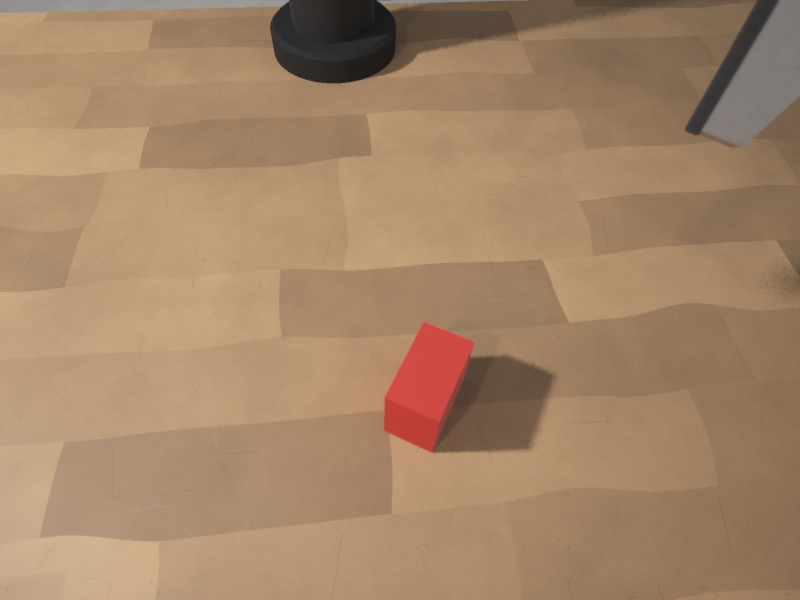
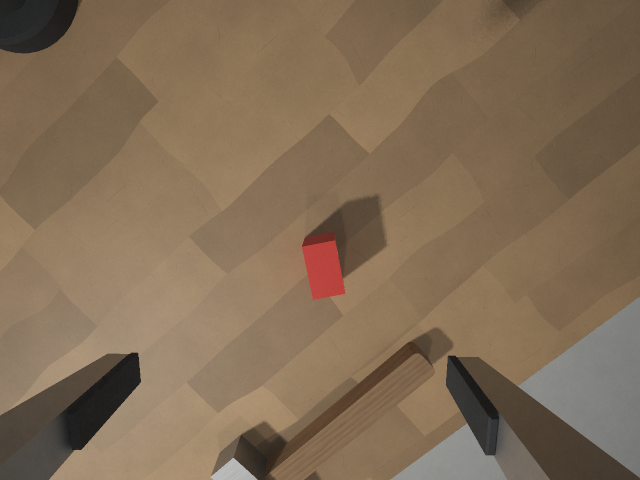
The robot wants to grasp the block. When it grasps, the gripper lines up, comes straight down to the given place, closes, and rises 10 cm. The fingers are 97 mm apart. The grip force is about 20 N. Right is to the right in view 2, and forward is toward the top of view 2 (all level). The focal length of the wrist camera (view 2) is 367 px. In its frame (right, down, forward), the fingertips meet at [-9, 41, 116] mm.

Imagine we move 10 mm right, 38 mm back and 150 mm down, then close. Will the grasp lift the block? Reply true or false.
false
